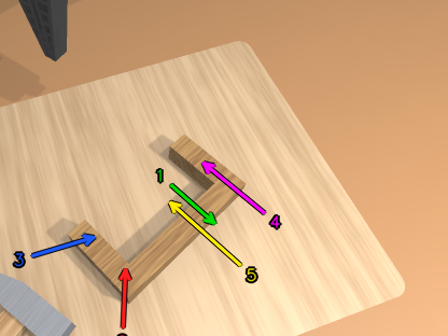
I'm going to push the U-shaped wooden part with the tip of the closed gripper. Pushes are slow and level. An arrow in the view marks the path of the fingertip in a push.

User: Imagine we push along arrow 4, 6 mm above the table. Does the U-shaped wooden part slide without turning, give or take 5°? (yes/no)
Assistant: no
